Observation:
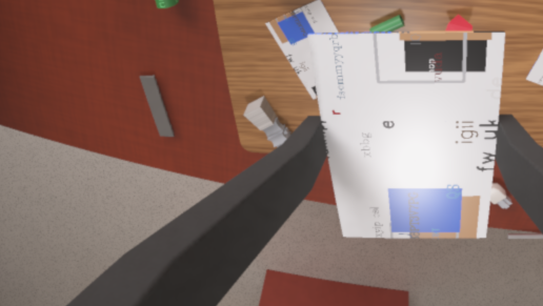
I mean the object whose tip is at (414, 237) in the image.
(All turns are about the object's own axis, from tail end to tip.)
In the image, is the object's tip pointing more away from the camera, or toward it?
Away

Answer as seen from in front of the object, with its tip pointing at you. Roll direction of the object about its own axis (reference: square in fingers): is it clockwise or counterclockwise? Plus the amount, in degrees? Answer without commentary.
2 degrees counterclockwise

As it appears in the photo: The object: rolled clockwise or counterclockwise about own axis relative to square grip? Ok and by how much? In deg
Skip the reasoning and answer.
2 degrees clockwise
